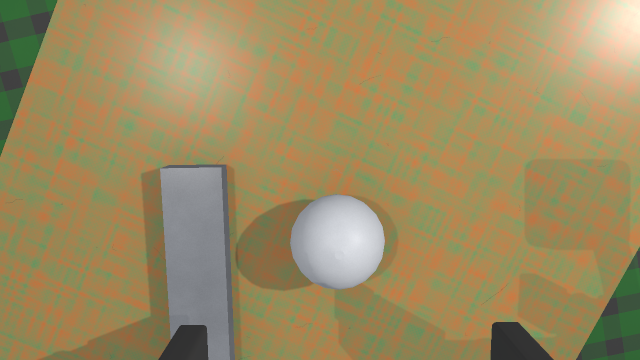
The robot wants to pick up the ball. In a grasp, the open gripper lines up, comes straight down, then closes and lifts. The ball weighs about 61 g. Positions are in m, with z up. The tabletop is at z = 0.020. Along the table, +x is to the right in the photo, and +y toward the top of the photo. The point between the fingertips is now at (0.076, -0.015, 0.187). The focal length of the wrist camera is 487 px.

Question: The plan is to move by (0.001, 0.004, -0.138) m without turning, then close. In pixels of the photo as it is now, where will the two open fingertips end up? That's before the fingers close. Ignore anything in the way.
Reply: (259, 240) and (413, 239)

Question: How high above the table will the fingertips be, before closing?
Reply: 0.028 m

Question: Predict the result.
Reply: It's held firmly, and lifts cleanly.

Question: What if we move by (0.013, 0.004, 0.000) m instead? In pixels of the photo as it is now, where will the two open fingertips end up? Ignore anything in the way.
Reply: (246, 350) and (528, 347)

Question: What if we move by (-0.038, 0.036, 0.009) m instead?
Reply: (77, 266) and (385, 263)
